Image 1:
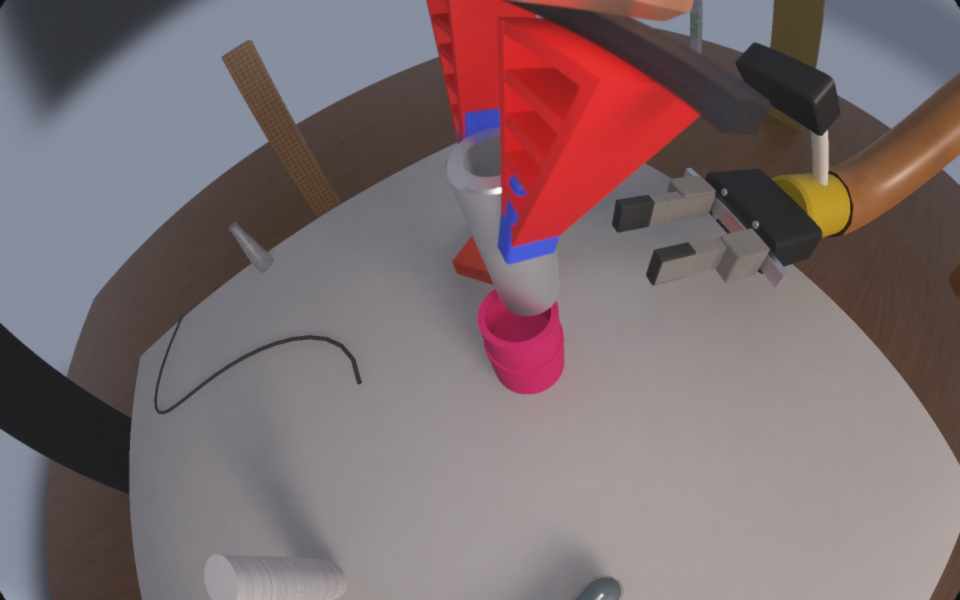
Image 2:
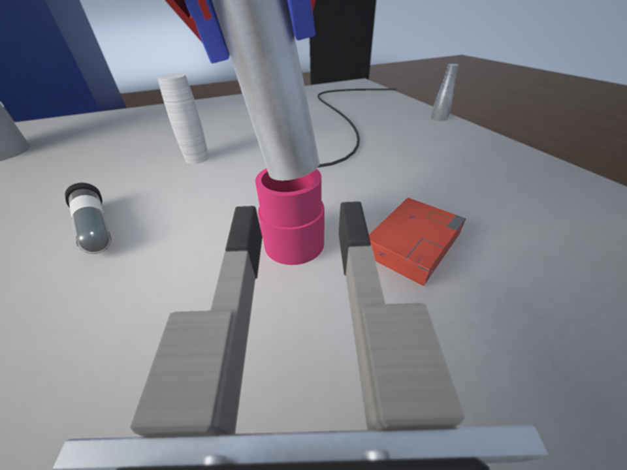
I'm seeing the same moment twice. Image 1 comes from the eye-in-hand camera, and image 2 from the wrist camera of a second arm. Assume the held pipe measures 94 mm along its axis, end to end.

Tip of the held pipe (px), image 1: [528, 287]
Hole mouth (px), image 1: [517, 312]
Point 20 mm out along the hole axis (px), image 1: [512, 291]
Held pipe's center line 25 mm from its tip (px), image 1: [522, 263]
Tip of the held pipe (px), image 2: [294, 167]
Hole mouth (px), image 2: [288, 177]
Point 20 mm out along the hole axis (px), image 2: [285, 150]
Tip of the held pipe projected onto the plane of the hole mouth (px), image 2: [295, 184]
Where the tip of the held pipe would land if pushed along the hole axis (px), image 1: [531, 301]
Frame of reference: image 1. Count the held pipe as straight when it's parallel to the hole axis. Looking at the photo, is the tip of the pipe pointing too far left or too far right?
It's pointing too far right.
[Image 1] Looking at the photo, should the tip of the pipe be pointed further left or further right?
It should be pointed further left.
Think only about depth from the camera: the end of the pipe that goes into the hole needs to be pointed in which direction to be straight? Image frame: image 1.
Toward the camera
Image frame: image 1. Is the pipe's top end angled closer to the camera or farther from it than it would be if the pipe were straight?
It's angled closer to the camera.
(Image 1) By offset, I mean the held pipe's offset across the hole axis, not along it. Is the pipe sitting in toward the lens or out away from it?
out
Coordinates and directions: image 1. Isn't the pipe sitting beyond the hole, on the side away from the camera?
Yes
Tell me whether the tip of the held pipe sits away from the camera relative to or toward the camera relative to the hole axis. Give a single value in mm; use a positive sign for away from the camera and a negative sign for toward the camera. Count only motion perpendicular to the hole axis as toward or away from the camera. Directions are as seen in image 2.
-10
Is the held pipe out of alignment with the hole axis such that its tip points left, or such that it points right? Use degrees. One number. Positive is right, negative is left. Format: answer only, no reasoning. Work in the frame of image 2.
10
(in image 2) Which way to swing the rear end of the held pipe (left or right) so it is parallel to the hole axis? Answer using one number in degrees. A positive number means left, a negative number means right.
-10
